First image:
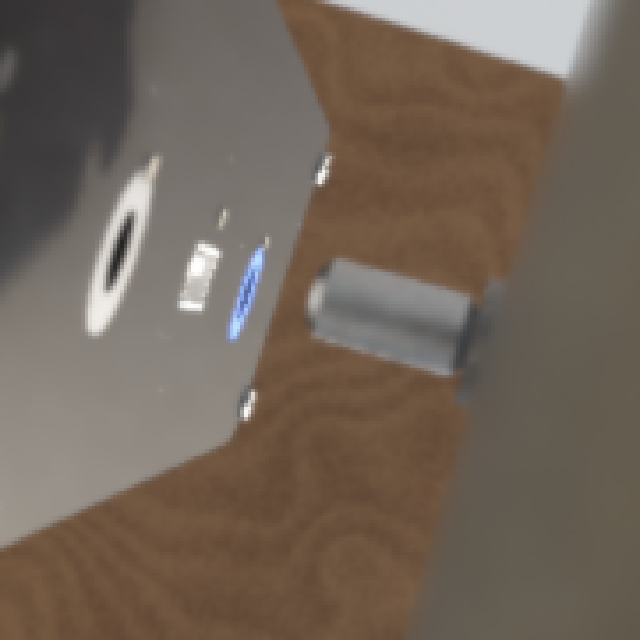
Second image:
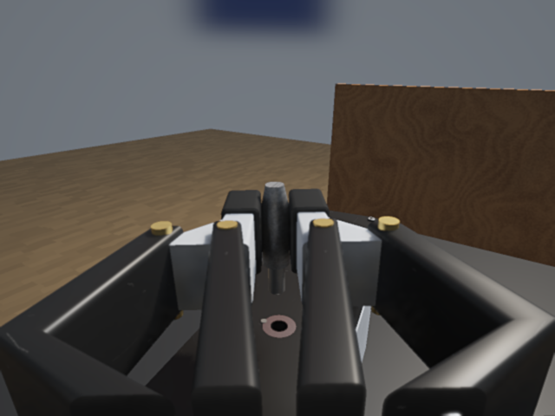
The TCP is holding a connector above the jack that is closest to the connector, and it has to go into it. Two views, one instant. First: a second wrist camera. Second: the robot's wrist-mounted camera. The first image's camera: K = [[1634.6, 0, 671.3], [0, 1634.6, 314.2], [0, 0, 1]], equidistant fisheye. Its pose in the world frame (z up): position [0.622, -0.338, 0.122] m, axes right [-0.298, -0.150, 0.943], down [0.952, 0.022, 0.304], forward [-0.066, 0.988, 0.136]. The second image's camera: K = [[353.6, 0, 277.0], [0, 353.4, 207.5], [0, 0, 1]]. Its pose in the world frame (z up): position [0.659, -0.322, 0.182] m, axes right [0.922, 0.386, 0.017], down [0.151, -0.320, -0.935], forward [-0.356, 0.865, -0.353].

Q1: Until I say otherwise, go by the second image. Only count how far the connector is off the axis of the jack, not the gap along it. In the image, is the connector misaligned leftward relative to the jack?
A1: Yes
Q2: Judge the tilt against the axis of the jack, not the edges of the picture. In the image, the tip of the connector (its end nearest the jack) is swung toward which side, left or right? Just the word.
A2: right
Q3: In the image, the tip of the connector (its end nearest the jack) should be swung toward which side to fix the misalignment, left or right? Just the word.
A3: left
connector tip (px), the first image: [313, 293]
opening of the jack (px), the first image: [119, 251]
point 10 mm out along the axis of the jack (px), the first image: [258, 297]
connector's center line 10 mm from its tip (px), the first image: [457, 335]
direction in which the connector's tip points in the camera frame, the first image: [-0.95, -0.28, -0.12]
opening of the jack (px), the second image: [279, 325]
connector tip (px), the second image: [276, 291]
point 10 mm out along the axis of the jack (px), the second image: [279, 301]
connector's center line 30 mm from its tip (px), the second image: [275, 208]
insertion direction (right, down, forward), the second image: [-0.02, 0.94, 0.35]
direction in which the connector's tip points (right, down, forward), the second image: [0.02, 0.93, 0.36]
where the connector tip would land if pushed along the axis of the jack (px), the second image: [276, 324]
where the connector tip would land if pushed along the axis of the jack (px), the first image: [126, 233]
